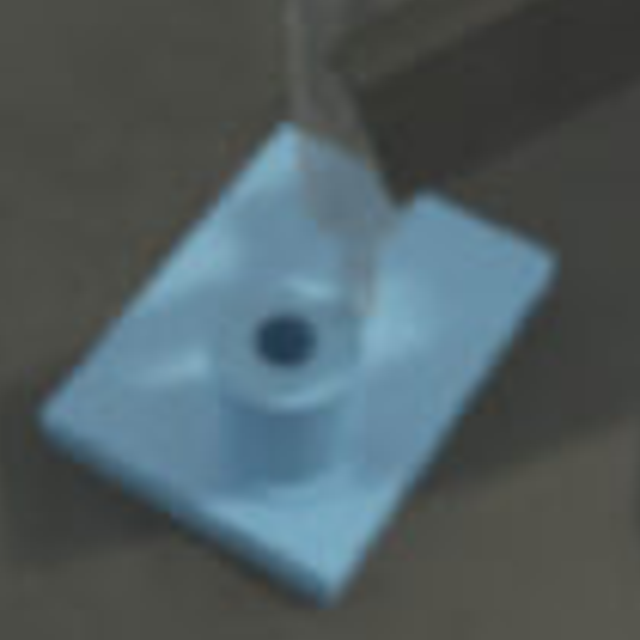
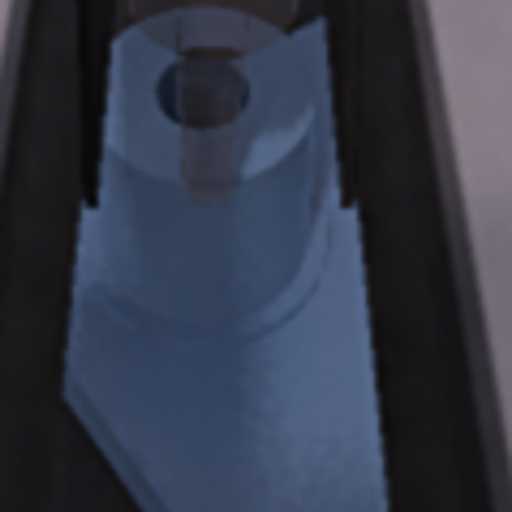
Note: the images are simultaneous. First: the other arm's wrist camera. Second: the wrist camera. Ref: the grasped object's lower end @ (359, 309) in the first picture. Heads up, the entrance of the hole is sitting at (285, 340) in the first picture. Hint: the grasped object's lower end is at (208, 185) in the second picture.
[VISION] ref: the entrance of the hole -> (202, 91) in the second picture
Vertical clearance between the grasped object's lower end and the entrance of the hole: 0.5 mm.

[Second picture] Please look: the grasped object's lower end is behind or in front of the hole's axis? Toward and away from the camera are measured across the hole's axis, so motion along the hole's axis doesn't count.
In front

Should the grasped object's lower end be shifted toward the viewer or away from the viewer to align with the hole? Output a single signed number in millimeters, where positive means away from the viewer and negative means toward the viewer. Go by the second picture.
11

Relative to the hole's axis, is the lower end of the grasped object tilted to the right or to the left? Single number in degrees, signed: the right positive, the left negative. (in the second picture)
-1

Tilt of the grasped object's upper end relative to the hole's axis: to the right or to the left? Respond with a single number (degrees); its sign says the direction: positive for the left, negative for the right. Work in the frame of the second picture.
-1

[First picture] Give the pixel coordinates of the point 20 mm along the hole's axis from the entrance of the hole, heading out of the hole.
(284, 254)

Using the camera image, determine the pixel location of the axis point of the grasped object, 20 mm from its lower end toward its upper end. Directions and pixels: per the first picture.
(358, 220)

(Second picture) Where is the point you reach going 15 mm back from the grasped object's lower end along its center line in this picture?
(210, 75)

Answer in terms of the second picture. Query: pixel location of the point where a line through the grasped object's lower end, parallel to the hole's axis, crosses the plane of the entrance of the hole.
(208, 188)

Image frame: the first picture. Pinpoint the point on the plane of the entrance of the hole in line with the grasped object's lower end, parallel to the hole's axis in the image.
(359, 311)

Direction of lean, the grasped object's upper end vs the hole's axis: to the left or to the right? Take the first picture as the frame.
Left

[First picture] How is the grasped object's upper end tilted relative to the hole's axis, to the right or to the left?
Left
